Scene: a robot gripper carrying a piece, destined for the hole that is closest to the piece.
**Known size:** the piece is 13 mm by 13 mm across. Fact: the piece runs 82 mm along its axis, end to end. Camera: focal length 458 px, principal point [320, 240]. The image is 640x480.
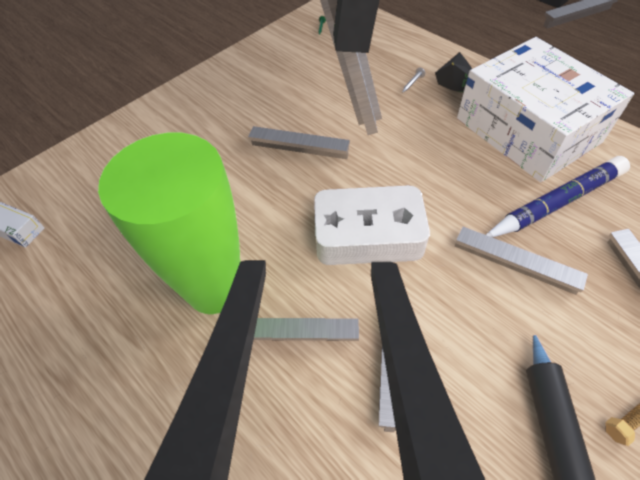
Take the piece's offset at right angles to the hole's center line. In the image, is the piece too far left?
Yes
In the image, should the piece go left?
No
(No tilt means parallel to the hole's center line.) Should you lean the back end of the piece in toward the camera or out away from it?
away
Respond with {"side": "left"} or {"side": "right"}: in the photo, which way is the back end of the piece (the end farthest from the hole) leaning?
{"side": "left"}
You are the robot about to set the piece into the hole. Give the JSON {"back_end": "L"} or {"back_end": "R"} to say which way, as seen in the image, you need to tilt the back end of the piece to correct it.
{"back_end": "R"}
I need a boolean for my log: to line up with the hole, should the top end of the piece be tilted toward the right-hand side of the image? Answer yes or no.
yes
